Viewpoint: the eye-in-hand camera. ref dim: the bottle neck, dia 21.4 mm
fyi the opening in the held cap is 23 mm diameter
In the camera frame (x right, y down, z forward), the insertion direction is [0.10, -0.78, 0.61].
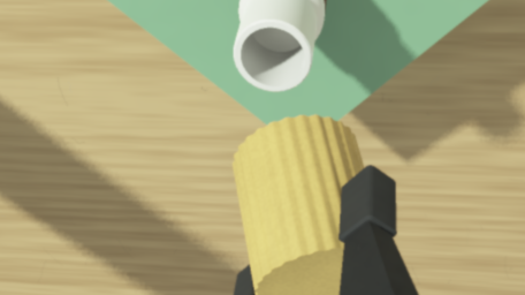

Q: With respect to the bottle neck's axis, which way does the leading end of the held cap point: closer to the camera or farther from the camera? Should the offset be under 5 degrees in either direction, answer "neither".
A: closer
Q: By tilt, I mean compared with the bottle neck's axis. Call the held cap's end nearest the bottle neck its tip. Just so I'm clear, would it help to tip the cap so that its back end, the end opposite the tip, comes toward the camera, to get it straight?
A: Yes
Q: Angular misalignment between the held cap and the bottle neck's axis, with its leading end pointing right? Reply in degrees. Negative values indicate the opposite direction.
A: -18
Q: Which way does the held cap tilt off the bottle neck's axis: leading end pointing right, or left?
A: left
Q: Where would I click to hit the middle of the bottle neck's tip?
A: (272, 58)
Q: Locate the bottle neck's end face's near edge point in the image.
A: (277, 22)
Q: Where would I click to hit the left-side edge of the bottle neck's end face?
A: (235, 50)
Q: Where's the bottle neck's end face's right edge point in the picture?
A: (309, 65)
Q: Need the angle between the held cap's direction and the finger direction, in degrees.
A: 21
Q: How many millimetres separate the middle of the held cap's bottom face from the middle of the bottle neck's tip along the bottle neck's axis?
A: 39.7 mm
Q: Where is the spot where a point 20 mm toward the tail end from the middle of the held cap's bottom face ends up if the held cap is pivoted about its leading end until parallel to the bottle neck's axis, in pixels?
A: (286, 220)
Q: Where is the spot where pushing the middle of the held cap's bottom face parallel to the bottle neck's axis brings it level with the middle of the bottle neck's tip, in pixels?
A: (308, 60)
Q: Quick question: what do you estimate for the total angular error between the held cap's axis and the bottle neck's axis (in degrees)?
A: 21
